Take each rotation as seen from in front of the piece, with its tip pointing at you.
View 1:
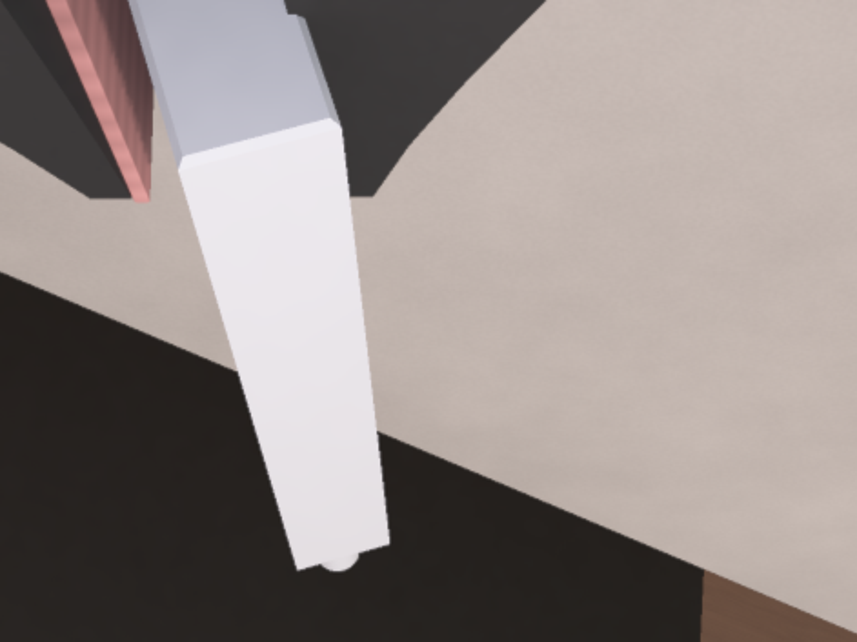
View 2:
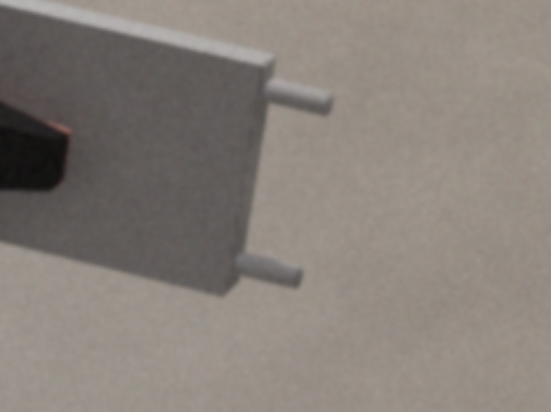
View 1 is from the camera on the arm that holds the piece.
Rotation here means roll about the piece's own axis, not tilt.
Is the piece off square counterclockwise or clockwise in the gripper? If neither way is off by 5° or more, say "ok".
clockwise
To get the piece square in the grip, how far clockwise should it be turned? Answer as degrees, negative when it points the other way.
-17
